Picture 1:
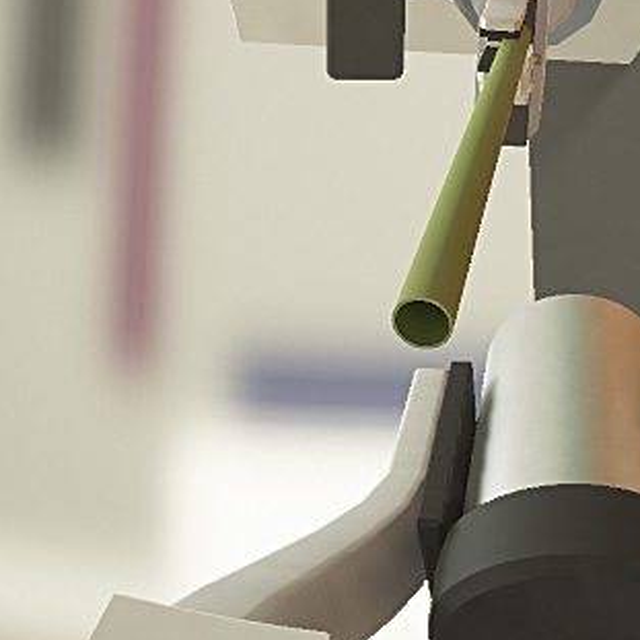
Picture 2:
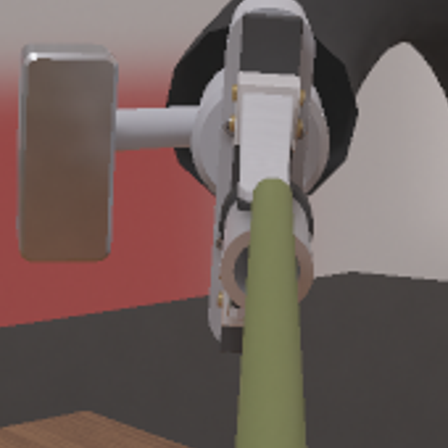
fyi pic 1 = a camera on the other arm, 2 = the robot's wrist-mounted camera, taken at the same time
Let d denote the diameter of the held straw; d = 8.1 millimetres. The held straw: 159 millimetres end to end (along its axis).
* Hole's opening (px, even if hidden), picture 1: [574, 367]
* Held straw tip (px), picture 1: [422, 323]
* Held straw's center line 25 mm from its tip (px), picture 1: [451, 235]
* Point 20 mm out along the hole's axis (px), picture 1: [574, 283]
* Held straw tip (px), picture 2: [272, 196]
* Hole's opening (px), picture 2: [266, 271]
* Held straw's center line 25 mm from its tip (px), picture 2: [272, 235]
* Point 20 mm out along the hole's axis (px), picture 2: [267, 305]
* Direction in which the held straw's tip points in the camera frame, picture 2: [0.01, -0.27, 0.96]
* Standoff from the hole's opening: 8.4 mm
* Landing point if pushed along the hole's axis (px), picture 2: [272, 185]
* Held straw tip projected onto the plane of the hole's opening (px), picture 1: [411, 360]

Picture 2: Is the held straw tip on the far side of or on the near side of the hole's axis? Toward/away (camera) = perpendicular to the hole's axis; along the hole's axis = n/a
Near side

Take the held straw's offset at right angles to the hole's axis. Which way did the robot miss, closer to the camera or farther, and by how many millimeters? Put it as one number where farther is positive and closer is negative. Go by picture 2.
-19.4 mm

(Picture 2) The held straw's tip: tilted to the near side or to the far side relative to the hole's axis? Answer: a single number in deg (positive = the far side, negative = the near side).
-1

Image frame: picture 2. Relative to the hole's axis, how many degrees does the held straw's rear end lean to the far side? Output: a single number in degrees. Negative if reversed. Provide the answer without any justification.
+1

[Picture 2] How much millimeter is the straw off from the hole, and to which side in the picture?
1.5 mm to the right

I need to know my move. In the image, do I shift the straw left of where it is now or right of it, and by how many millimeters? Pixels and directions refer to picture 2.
Left of it, 1.5 mm

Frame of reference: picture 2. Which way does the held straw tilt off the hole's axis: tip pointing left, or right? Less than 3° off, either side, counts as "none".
none

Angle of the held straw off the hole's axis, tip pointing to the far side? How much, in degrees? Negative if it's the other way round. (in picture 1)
+1

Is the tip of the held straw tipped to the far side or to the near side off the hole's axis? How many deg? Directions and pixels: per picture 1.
1° to the far side
